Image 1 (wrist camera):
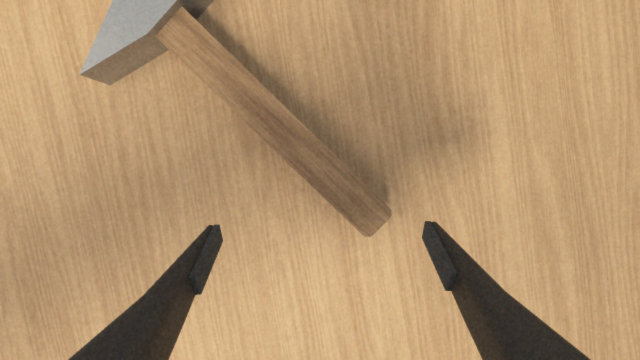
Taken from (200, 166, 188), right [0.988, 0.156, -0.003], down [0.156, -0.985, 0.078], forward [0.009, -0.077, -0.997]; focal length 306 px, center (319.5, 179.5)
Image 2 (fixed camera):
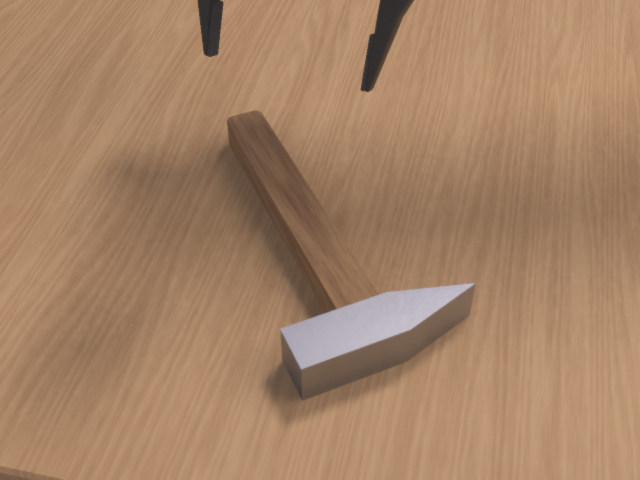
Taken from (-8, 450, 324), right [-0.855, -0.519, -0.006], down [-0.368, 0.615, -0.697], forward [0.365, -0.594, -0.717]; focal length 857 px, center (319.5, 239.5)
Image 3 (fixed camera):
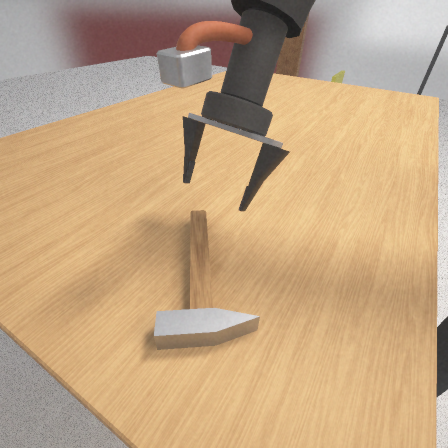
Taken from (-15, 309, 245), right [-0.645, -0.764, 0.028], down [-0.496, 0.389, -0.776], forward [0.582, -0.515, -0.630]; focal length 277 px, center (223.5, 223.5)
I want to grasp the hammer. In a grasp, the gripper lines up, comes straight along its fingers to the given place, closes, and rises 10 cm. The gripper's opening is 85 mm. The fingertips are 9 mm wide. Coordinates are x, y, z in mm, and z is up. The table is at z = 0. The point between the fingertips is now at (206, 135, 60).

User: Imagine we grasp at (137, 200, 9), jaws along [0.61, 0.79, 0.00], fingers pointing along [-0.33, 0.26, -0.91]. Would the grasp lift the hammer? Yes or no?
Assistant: Yes
